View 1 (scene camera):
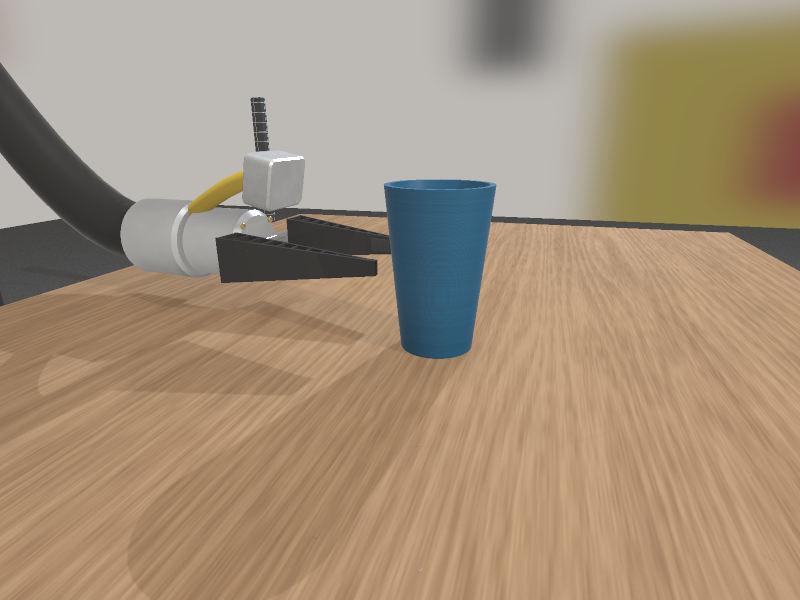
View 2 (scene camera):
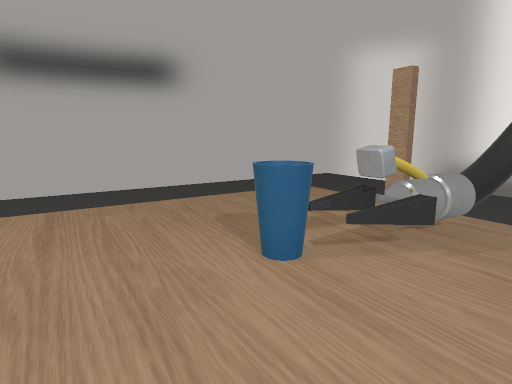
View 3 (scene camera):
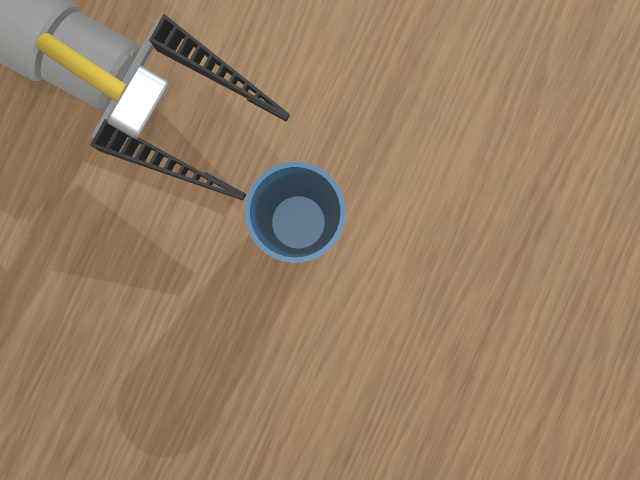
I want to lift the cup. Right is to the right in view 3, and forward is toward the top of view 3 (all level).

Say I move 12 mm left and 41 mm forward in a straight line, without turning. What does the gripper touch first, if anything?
Nothing
